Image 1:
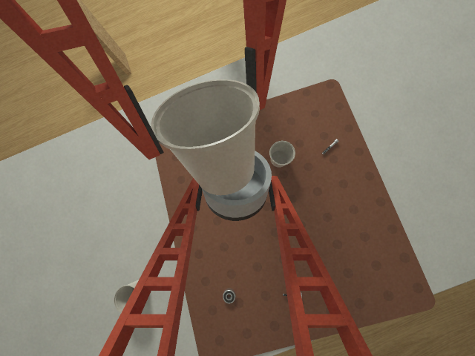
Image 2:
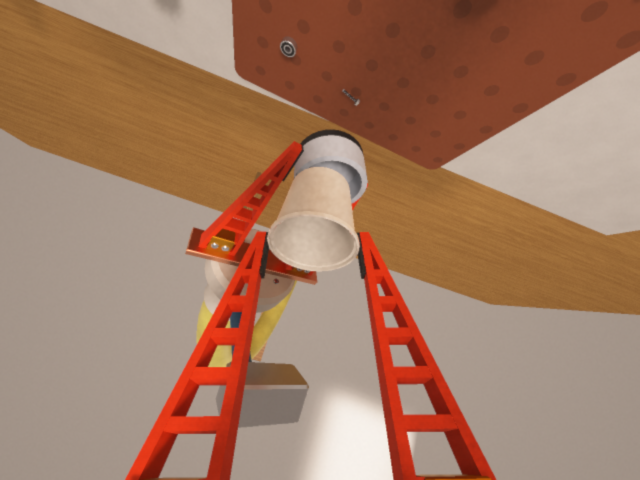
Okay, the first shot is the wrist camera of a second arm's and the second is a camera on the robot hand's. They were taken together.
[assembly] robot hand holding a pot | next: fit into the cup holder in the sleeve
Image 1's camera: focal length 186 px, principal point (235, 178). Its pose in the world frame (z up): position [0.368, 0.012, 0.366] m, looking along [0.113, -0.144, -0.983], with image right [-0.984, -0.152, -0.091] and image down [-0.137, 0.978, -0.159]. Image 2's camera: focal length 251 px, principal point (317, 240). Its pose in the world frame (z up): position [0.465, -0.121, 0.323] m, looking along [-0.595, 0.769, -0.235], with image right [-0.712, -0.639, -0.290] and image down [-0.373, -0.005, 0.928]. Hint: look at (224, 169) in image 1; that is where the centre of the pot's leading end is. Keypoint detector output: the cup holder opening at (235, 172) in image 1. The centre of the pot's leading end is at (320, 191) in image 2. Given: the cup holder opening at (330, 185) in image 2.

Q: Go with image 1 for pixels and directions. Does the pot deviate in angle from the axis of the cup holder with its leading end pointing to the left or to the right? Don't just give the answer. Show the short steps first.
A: Leading end at (224, 169)
30 mm back along its center line: (211, 129)
If it were straight, that would be at (220, 130)
The difference has a component of 9.4 px to the left
At about 2.2 px/mm, that's 9.4 / 2.2 = 4.3 mm
Its rear end leans asin(4.3 / 30) = 8° that way, so its leading end points to the right
=> right

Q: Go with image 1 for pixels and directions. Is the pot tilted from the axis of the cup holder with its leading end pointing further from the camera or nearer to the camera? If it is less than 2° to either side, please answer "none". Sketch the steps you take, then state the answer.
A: If it were straight, the pot would be seen about 37° from end-on
It's seen about 40° from end-on
Its rear end leans 40 - 37 = 3° further from the camera, so its leading end points nearer to the camera
=> nearer
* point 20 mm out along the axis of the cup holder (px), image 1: (234, 150)
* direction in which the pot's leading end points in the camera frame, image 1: [0.16, 0.57, 0.81]
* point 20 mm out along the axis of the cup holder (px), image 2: (331, 211)
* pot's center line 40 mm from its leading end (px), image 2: (313, 245)
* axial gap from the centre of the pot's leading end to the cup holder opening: 6.1 mm
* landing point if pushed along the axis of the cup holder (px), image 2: (320, 184)
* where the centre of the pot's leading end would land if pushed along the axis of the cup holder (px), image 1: (225, 175)
